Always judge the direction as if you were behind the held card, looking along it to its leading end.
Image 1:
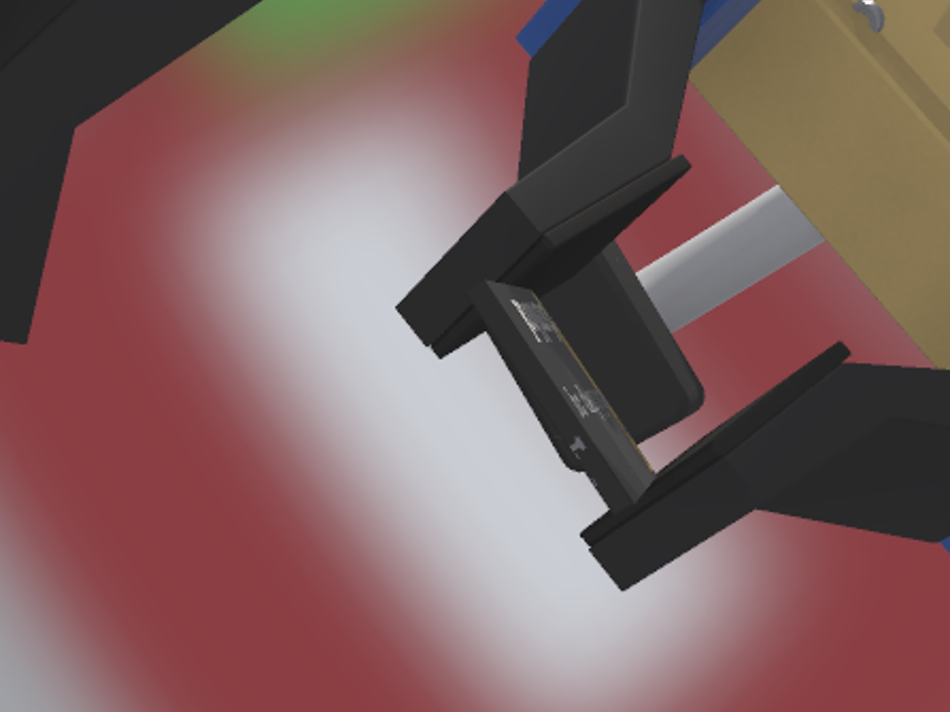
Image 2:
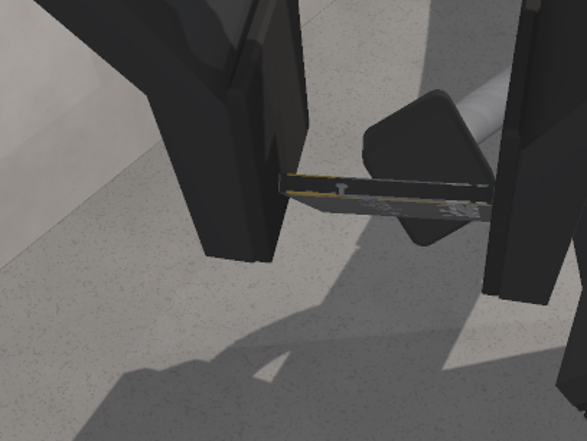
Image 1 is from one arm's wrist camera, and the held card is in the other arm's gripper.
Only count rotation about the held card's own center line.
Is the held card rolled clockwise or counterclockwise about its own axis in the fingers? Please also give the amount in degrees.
counterclockwise, 5°
